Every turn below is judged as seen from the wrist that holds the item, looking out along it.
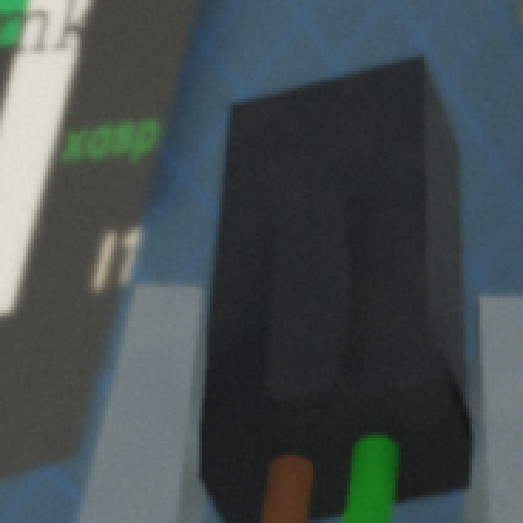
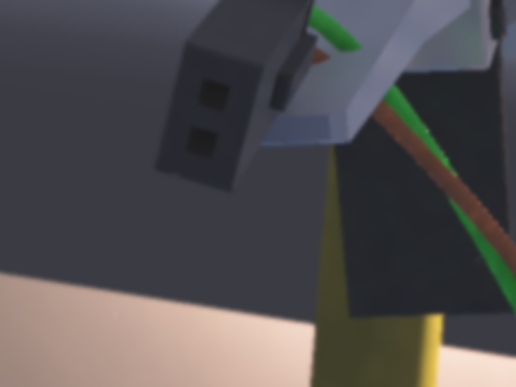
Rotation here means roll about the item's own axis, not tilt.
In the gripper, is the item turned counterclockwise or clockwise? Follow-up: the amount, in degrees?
20° counterclockwise
